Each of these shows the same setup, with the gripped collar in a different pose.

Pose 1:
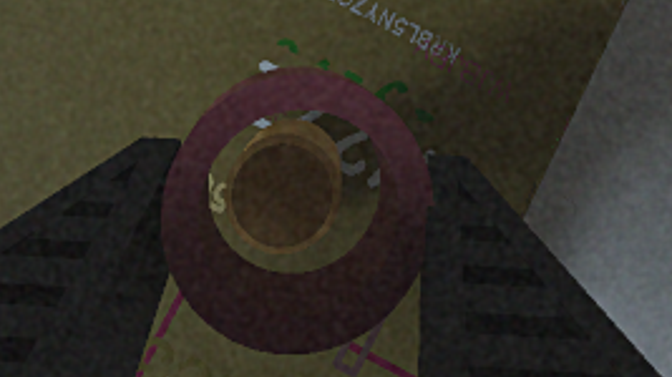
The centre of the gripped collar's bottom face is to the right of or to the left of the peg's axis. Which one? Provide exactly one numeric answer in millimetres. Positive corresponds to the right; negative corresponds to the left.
2
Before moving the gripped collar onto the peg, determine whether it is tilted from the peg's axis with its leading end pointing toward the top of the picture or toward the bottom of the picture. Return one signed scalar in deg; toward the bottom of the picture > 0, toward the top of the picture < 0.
-1

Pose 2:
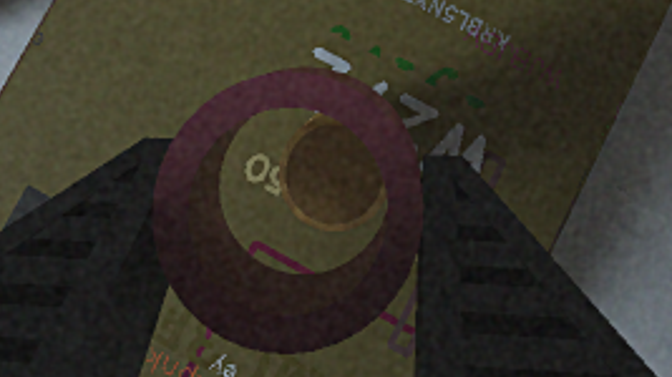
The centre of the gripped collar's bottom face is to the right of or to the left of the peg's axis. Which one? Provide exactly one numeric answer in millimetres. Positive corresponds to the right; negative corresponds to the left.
-3
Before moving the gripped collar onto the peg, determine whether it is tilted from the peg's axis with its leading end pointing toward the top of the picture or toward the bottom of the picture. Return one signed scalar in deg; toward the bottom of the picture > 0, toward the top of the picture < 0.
0

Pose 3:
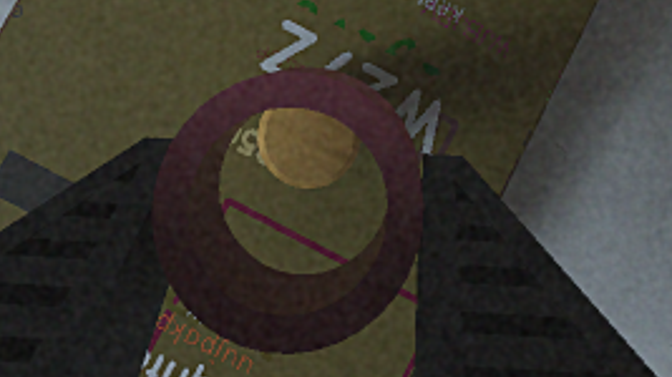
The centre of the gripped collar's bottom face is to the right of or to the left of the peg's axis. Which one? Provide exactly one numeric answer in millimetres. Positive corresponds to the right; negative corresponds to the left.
0
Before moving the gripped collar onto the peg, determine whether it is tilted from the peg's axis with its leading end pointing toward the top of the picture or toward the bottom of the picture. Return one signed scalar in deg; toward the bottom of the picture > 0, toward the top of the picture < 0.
2

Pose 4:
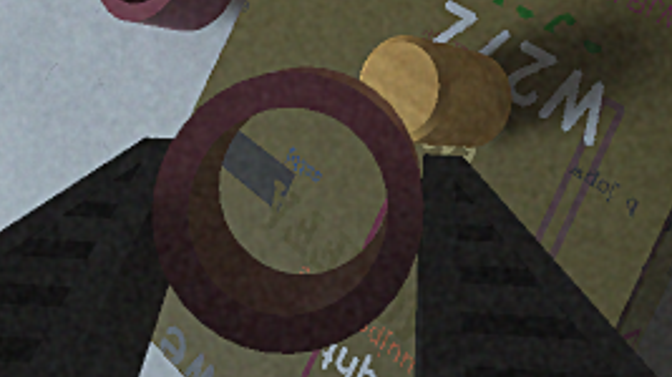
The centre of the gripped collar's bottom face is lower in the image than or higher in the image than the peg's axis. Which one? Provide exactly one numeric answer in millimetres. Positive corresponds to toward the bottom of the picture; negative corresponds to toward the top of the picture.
12
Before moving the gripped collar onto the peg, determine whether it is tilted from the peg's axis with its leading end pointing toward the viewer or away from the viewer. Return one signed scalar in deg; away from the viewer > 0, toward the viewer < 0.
32

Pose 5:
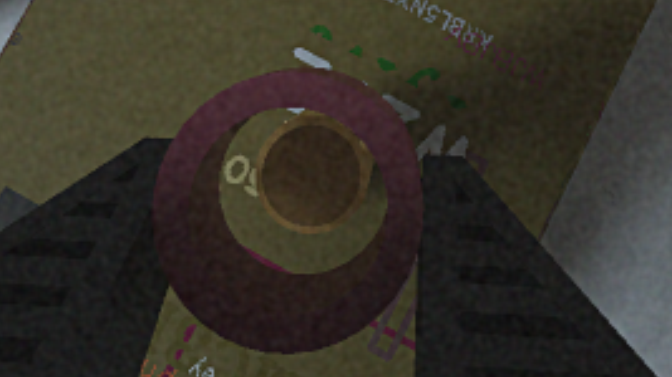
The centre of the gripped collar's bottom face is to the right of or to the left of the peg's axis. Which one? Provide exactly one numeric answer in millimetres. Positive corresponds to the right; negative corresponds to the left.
0
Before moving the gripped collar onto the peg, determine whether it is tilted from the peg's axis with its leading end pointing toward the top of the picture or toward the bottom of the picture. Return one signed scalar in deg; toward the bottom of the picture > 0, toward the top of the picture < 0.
0

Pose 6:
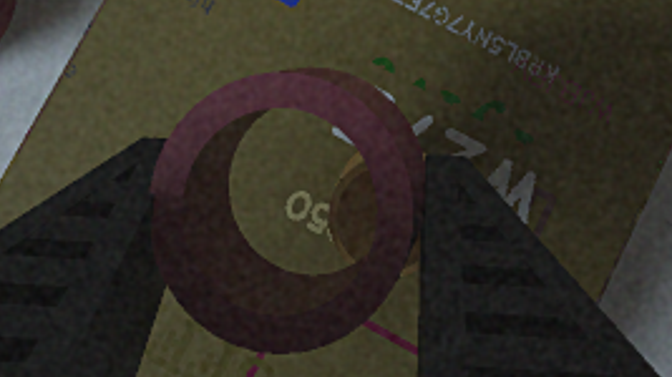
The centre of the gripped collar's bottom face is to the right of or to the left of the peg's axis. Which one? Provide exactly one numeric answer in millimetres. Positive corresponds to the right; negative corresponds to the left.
-9
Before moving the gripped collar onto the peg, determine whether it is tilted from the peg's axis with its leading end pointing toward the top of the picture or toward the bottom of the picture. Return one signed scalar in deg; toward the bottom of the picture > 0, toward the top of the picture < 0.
0
